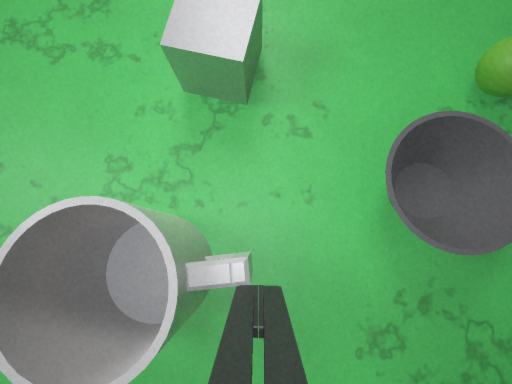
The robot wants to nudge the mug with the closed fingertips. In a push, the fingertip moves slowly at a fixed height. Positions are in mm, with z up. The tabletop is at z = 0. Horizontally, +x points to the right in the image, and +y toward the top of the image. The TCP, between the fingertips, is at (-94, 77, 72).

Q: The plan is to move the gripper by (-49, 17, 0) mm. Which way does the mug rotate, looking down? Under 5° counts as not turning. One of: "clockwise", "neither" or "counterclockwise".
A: counterclockwise

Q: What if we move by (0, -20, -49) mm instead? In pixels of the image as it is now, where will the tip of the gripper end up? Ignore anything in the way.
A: (258, 309)

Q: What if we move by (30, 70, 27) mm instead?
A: (339, 103)

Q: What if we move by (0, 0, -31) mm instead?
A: (258, 278)

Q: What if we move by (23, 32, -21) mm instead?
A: (302, 217)

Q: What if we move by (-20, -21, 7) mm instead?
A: (207, 351)

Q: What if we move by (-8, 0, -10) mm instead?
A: (242, 285)

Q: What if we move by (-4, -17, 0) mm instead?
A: (248, 333)

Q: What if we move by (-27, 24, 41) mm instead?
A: (163, 230)
